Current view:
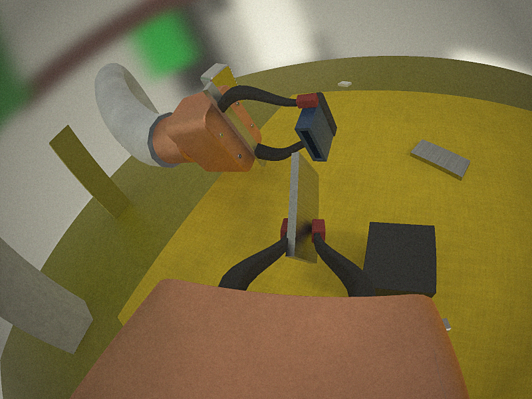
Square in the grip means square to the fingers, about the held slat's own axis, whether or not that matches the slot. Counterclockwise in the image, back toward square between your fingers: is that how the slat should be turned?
No
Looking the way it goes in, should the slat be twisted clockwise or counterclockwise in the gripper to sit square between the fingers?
It should be twisted clockwise in the gripper.
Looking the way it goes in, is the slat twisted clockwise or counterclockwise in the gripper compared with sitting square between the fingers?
It's twisted counterclockwise in the gripper.
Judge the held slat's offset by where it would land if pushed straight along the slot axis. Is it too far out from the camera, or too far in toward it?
Too far in toward the camera, 5.4 mm.
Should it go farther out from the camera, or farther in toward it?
Farther out from the camera, 5.4 mm.
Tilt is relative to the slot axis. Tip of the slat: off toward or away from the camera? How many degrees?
Away, 2°
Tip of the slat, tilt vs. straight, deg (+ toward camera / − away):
-2°
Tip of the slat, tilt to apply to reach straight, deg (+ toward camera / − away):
2°
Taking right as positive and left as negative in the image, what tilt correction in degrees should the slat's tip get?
15°
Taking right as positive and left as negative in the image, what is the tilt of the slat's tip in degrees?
-15°
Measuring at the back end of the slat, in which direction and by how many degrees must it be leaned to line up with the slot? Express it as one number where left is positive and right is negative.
+15°
